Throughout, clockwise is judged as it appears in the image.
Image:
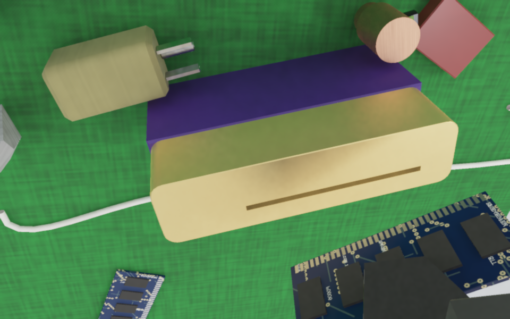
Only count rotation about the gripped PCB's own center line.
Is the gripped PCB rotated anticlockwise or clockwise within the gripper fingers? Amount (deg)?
Anticlockwise, 21 degrees
